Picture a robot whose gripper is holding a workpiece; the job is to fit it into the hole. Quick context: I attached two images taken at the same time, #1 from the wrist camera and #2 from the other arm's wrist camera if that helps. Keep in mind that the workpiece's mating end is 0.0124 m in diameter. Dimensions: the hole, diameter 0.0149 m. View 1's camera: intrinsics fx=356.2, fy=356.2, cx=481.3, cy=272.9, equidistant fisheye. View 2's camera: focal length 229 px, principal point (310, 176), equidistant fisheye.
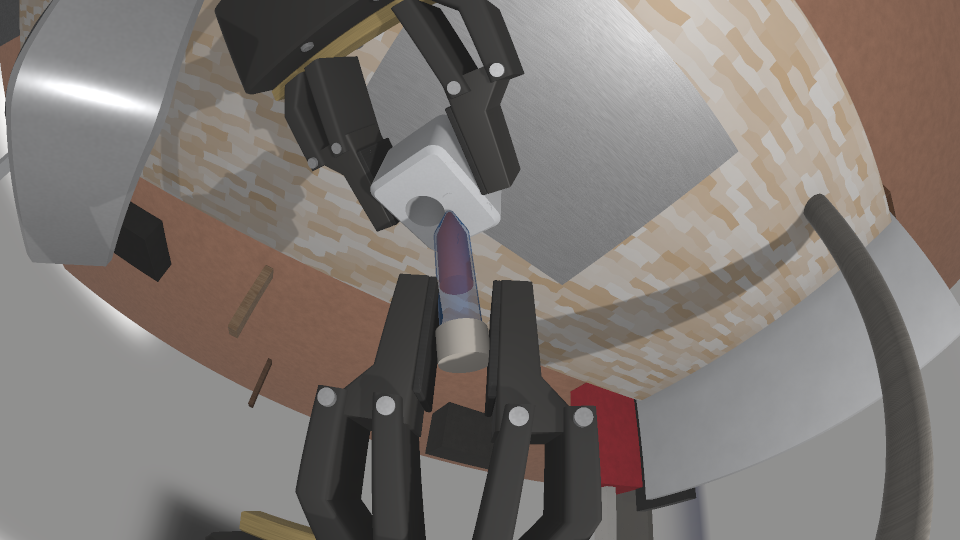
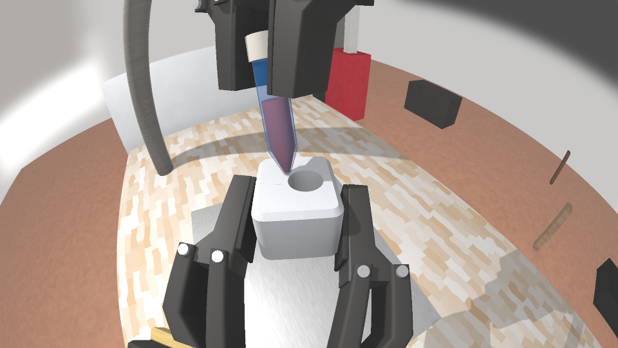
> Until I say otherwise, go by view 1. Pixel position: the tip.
(449, 213)
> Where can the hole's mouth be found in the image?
(424, 211)
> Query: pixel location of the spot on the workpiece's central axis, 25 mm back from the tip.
(454, 267)
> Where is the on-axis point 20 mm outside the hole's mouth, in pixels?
(415, 250)
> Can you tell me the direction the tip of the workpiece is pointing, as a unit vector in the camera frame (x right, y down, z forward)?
[-0.13, -0.80, 0.59]
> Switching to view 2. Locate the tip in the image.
(287, 173)
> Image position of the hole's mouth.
(305, 180)
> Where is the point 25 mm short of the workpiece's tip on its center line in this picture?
(277, 116)
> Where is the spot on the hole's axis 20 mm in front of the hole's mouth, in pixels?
(305, 136)
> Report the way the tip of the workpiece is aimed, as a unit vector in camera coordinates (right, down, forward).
[0.12, 0.89, 0.45]
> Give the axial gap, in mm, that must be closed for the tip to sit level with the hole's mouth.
0.5 mm
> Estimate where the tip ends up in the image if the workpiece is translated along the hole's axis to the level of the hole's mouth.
(287, 173)
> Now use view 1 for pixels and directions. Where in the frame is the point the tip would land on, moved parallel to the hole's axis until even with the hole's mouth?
(449, 212)
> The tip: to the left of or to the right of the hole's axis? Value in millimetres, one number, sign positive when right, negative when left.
8.9
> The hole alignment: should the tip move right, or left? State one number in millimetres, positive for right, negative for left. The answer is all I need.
-8.9
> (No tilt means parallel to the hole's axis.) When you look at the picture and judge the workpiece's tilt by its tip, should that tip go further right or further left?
The tip should go further right.
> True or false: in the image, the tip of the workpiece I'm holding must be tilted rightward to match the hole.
True
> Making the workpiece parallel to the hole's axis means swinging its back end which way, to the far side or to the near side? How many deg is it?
1° to the near side
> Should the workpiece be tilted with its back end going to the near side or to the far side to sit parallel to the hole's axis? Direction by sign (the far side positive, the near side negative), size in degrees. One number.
-1
